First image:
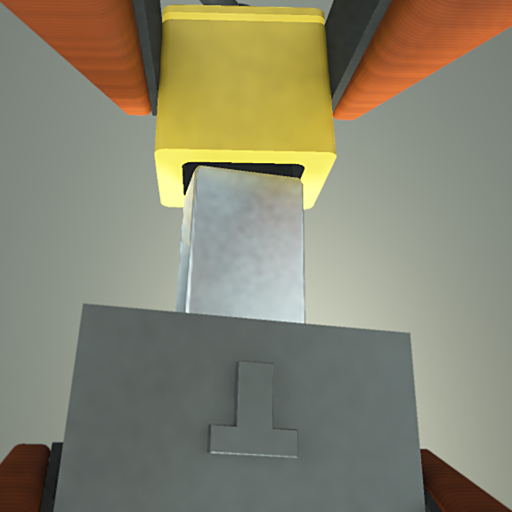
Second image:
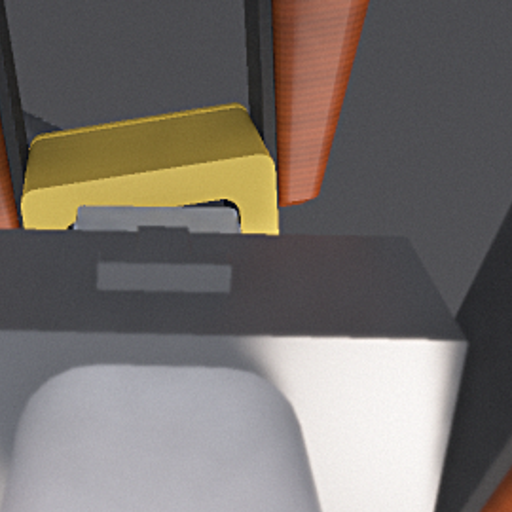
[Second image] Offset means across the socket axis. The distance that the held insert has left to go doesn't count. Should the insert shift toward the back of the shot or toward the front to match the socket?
Toward the back
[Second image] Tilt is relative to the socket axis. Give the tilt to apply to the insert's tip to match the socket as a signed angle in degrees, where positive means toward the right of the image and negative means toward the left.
-2°
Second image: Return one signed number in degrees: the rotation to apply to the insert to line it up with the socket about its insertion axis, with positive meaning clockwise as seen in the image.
-9
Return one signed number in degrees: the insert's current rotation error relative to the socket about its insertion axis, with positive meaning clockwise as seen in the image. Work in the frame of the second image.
9
